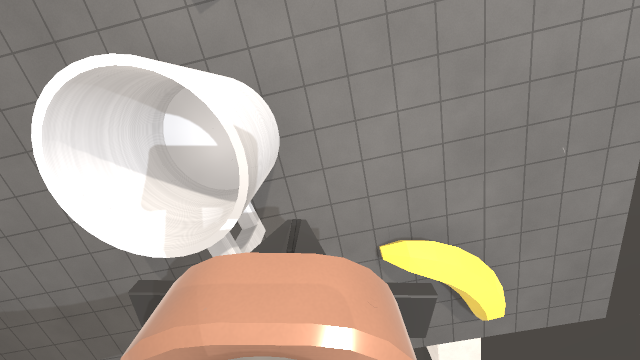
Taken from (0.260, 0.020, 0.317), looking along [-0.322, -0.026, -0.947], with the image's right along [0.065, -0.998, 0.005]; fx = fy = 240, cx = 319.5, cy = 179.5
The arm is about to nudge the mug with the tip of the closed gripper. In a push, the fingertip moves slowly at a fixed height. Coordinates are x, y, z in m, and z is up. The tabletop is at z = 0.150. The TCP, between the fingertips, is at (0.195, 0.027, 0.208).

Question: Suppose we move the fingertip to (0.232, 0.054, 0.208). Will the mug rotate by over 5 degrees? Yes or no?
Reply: Yes

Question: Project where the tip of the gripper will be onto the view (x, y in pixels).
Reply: (241, 155)

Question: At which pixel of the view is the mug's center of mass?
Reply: (204, 156)

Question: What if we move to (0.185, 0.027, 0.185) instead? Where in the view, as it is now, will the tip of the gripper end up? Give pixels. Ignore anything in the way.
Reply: (299, 224)

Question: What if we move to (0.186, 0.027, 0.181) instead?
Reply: (300, 220)

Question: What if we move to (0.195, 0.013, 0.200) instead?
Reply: (324, 224)
